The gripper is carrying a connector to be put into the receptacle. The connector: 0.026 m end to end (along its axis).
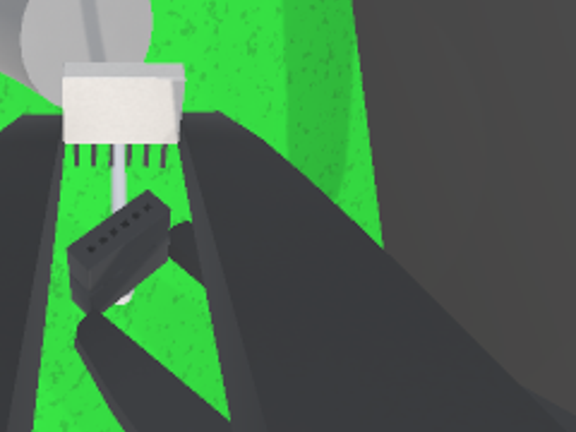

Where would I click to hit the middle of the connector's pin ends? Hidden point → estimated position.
(119, 165)
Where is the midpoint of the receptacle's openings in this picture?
(119, 227)
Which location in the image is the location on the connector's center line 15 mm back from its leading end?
(121, 112)
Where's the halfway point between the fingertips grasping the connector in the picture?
(121, 125)
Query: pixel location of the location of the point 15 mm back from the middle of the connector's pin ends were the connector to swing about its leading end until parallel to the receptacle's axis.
(119, 114)
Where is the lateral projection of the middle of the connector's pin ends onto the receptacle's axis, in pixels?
(118, 149)
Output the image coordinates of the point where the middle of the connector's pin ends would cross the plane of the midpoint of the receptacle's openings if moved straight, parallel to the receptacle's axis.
(120, 242)
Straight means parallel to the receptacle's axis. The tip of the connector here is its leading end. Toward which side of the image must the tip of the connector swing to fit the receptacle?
Right
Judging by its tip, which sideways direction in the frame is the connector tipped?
Left
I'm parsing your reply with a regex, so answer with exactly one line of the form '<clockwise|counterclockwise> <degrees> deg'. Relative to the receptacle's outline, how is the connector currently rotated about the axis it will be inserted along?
clockwise 41 deg
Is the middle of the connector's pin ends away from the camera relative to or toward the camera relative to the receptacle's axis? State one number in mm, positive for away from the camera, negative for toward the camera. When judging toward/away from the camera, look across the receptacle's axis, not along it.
-4.3
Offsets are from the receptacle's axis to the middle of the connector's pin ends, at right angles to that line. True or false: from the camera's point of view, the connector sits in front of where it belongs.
True
